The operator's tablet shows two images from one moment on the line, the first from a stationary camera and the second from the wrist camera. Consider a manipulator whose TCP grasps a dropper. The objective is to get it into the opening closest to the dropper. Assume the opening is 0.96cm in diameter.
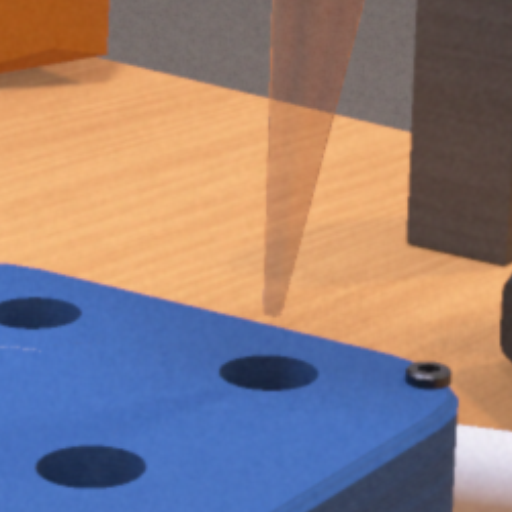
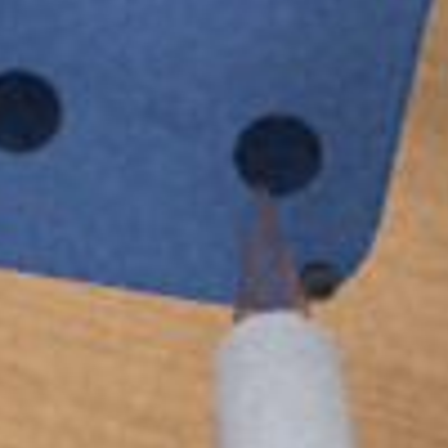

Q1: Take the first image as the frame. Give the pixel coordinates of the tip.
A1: (272, 313)
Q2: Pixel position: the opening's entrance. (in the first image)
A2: (268, 372)
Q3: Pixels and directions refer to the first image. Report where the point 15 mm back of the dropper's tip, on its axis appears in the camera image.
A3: (294, 163)
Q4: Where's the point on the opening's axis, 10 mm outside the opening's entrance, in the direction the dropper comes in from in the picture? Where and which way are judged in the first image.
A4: (271, 274)
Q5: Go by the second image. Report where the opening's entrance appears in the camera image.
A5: (278, 155)
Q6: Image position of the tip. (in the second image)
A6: (258, 189)
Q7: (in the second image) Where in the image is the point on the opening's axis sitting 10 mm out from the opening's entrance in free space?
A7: (282, 190)
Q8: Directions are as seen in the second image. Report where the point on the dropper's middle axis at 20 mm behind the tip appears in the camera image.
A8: (268, 289)
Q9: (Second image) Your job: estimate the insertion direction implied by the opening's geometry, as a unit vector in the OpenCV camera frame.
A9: [0.04, -0.34, 0.94]
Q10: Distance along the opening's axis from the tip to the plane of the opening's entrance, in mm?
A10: 7.0 mm
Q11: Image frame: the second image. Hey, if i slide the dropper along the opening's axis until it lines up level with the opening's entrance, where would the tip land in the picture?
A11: (256, 165)
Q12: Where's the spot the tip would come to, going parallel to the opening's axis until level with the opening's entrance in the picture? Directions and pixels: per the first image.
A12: (270, 382)
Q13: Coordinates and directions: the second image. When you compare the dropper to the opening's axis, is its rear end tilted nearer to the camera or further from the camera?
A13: Further
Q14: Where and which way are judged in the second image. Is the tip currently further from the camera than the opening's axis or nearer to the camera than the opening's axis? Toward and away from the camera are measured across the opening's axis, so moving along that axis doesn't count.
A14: Further
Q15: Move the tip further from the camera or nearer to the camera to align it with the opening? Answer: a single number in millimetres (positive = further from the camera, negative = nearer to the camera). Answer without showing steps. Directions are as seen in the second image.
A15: -0.9
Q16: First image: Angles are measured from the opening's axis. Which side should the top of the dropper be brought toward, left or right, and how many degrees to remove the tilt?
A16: Left, 6°
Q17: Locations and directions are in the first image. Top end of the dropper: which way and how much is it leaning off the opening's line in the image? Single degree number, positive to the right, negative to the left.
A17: 6°
